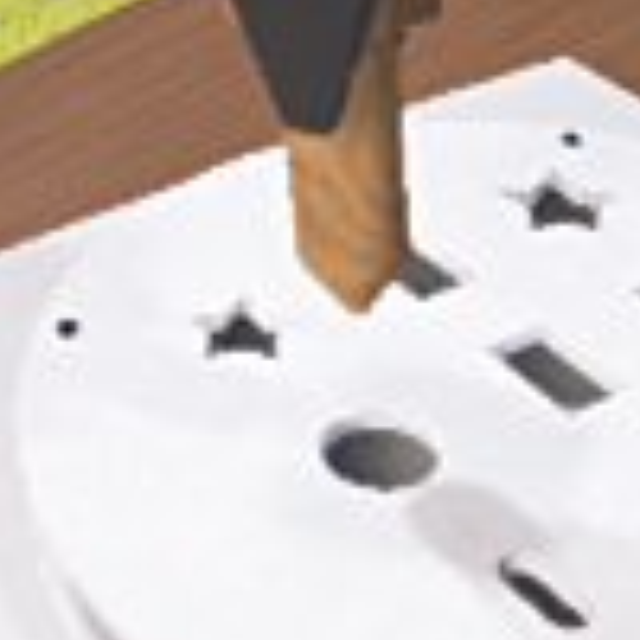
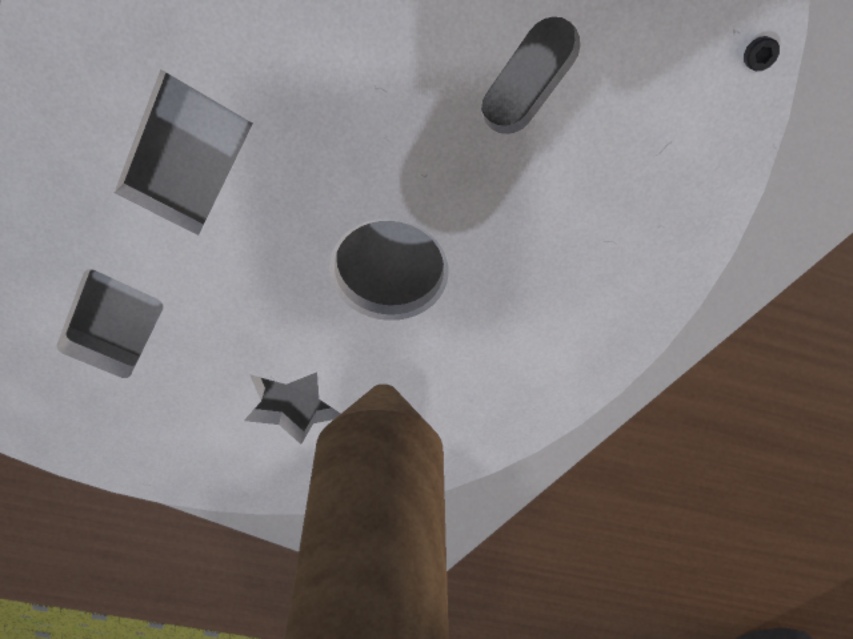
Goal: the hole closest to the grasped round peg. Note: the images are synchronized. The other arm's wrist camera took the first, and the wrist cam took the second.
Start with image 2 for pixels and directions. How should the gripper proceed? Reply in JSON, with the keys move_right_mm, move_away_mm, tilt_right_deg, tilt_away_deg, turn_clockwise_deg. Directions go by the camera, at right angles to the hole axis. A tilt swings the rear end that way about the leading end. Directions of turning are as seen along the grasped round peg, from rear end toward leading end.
{"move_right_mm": -1.1, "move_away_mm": -5.9, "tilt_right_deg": -1, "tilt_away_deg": -6, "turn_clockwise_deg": 0}
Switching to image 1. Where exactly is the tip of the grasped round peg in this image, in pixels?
(358, 310)
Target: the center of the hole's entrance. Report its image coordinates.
(381, 447)
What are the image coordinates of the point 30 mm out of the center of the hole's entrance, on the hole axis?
(388, 328)
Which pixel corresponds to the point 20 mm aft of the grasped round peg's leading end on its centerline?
(351, 220)
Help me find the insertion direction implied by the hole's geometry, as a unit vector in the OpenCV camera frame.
[0.03, 0.69, 0.73]
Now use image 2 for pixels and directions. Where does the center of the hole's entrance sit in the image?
(389, 272)
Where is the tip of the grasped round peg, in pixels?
(383, 392)
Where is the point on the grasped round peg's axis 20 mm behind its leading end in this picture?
(377, 486)
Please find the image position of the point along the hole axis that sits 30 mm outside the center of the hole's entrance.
(380, 357)
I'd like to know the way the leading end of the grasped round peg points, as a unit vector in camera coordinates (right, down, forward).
[0.00, -0.67, 0.74]
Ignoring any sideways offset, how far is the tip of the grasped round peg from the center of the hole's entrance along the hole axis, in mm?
33 mm
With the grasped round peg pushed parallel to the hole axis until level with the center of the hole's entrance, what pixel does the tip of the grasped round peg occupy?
(391, 294)
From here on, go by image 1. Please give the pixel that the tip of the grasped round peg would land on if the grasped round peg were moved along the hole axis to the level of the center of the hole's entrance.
(353, 441)
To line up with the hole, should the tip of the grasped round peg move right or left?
right
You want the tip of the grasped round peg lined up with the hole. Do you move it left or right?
right
